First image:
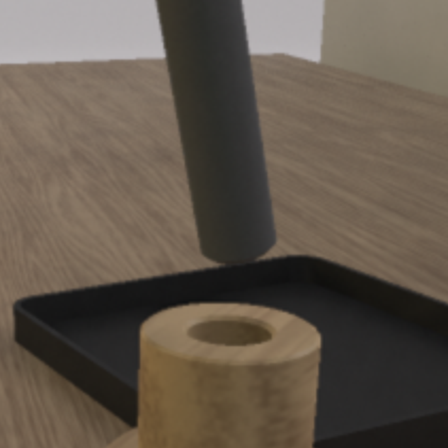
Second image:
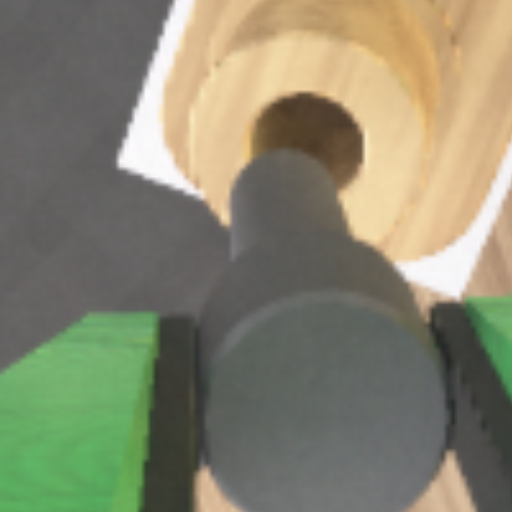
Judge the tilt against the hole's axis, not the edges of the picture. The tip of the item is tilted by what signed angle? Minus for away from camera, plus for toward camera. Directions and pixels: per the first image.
-9°
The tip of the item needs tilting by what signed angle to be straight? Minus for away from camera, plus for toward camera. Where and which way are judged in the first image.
+9°
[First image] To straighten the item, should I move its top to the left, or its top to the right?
Top to the right
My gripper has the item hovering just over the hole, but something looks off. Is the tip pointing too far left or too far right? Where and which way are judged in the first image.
Too far right.
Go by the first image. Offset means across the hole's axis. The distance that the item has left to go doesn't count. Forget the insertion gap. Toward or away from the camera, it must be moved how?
Toward the camera
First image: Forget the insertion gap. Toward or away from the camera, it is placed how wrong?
Too far away from the camera
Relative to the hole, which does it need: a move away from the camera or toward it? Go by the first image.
toward
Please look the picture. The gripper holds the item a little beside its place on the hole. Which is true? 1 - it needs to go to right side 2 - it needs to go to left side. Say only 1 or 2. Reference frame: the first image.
2
